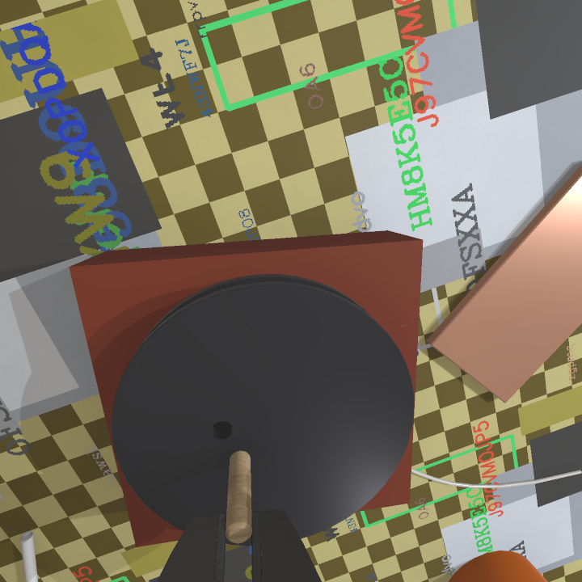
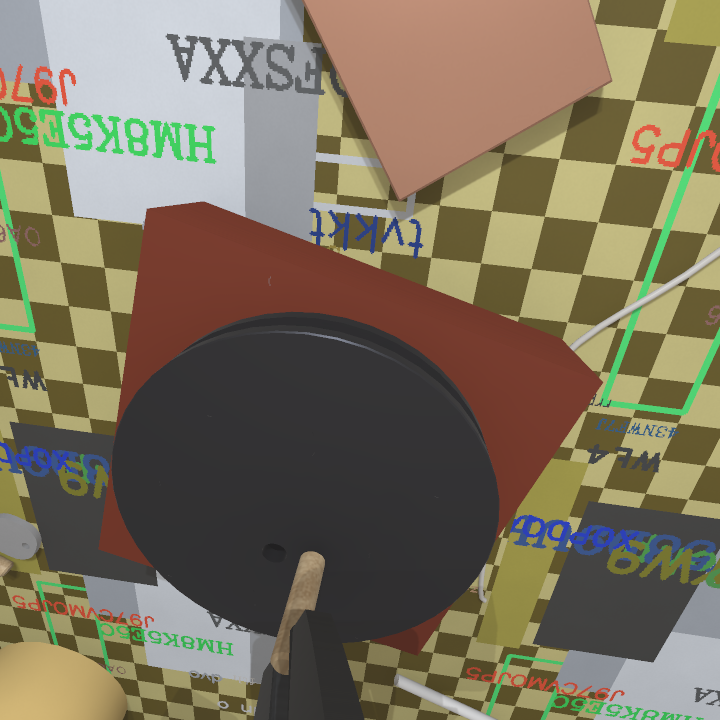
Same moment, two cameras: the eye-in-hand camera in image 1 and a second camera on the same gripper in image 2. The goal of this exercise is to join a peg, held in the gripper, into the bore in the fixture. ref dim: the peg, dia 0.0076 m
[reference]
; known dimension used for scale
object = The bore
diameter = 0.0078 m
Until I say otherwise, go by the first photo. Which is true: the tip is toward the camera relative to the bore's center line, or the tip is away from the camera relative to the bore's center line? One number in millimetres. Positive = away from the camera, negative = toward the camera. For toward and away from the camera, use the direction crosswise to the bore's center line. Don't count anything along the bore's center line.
10.5
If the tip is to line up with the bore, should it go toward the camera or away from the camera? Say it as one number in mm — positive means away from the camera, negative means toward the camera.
-10.5
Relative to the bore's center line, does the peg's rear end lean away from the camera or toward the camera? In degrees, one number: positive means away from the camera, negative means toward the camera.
-1
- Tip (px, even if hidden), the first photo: (240, 457)
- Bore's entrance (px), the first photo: (222, 430)
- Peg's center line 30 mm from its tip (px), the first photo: (238, 531)
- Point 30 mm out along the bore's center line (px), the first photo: (215, 499)
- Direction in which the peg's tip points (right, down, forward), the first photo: [-0.13, -0.25, 0.96]
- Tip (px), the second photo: (313, 558)
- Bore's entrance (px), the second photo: (274, 553)
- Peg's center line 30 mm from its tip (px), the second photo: (286, 661)
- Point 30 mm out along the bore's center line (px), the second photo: (240, 652)
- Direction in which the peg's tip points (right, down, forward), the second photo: [0.11, -0.38, 0.92]
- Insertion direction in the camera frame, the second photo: [0.09, -0.39, 0.92]
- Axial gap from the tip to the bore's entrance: 1.9 mm
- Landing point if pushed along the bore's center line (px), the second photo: (314, 553)
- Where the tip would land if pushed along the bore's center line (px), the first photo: (240, 453)
